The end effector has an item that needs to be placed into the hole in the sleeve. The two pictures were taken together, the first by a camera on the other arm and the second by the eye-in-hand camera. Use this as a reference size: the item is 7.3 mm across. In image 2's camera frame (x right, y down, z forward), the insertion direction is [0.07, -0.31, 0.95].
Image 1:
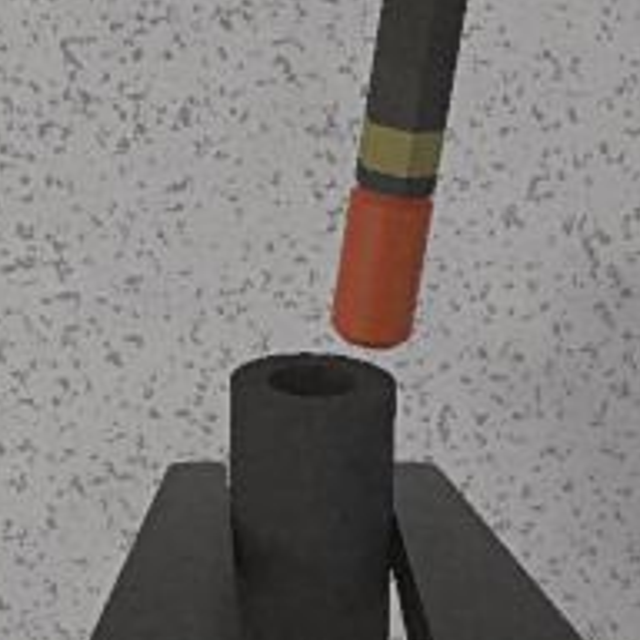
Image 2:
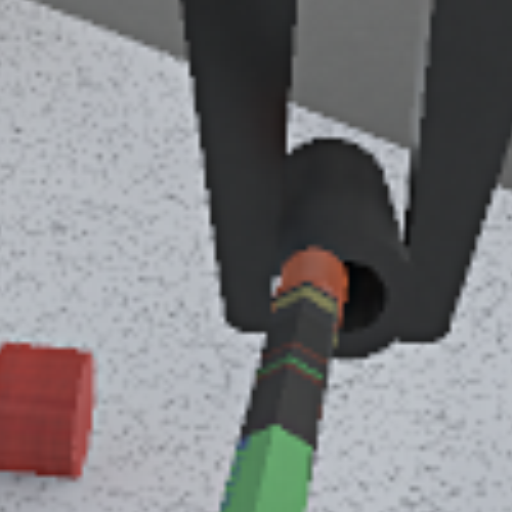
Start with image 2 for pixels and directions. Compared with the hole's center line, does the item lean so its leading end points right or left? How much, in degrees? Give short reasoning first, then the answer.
Leading end at (314, 278)
50 mm back along its center line: (282, 425)
If it were straight, that would be at (345, 465)
The difference has a component of 54.6 px left
At about 11.14 px/mm, that's 54.6 / 11.14 = 4.9 mm
Its tail end leans asin(4.9 / 50) = 6° that way, so its leading end points right
Answer: 6 degrees right

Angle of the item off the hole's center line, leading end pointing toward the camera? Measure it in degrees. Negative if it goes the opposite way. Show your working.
Leading end at (314, 278)
50 mm back along its center line: (282, 425)
If it were straight, that would be at (345, 465)
The difference has a component of 48.2 px toward the camera
At about 10.21 px/mm, that's 48.2 / 10.21 = 4.7 mm
Its tail end leans asin(4.7 / 50) = 5° that way, so its leading end points away from the camera
Answer: -5

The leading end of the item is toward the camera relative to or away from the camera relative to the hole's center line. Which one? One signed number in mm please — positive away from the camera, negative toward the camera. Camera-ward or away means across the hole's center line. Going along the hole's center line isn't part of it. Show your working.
Image 2: leading end at (314, 278), hole at (348, 297)
Image 1: leading end at (369, 337), hole at (312, 380)
Let g be the gap along the axis, d the offset away from image 2's camera, and s the offset to the right in image 2
s ≈ -3.4 mm
In image 2 it looks -2.7 mm out along the axis: 0.35 g + 0.94 d + 0.02 s = -2.7
In image 1 it looks 3.9 mm out along the axis: 0.94 g + 0.33 d - 0.12 s = 3.9
Solving: g = 5.4 mm, d = -4.8 mm
Answer: -4.8
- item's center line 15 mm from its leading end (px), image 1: (395, 175)
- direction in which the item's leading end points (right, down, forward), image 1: [-0.12, 0.96, 0.26]
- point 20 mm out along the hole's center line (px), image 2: (362, 362)
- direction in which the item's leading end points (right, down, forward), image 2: [0.18, -0.23, 0.95]
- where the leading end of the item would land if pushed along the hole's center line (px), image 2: (311, 262)
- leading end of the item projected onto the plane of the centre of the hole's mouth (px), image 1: (367, 395)

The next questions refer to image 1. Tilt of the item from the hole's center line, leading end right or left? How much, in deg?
7 degrees left
